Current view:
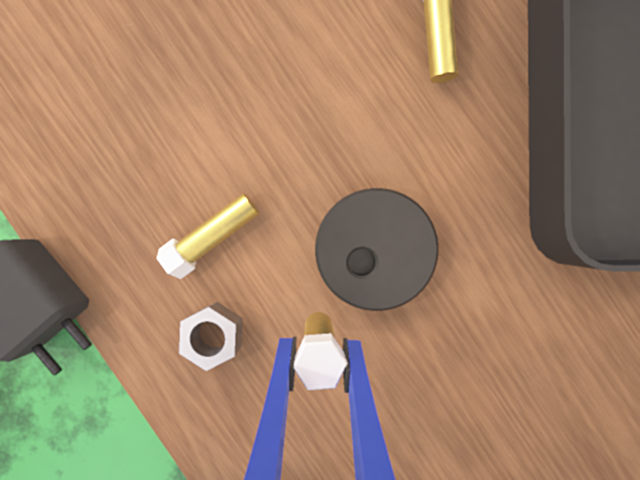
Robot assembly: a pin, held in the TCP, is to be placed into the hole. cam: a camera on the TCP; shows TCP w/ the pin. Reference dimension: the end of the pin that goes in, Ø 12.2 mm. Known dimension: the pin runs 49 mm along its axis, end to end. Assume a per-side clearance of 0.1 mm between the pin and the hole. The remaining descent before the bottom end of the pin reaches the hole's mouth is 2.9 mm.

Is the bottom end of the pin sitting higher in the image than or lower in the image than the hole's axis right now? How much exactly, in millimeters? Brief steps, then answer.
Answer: Tip at (318, 325), hole at (362, 262)
Gap along the axis ≈ 2.9 mm
Pushed straight in, it lands at (318, 323)
Its miss has a component of 61.1 px toward the bottom of the picture
Scale that way ≈ 2.18 px/mm
Offset = 61.1 / 2.18 = 28.0 mm
Answer: Lower, 28.0 mm

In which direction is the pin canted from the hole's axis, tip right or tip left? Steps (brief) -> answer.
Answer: Tip at (318, 325)
30 mm back along its center line: (319, 347)
If it were straight, that would be at (316, 346)
The difference has a component of 3.0 px right
At about 2.71 px/mm, that's 3.0 / 2.71 = 1.1 mm
Its rear end leans asin(1.1 / 30) = 2° that way, so its tip points left
Answer: Left

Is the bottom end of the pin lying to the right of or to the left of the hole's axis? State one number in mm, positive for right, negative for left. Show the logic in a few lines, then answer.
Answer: Tip at (318, 325), hole at (362, 262)
Gap along the axis ≈ 2.9 mm
Pushed straight in, it lands at (318, 323)
Its miss has a component of 43.3 px left
Scale that way ≈ 2.19 px/mm
Offset = 43.3 / 2.19 = 19.8 mm
Answer: -19.8
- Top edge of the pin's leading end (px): (318, 312)
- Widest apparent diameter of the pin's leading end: 27 px
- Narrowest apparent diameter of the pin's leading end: 27 px
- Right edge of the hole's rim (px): (375, 262)
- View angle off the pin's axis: 15°
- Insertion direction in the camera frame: [0.03, -0.03, 1.00]
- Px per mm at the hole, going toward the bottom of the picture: 2.2
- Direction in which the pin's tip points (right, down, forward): [-0.01, -0.03, 1.00]
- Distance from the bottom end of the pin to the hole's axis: 34.3 mm
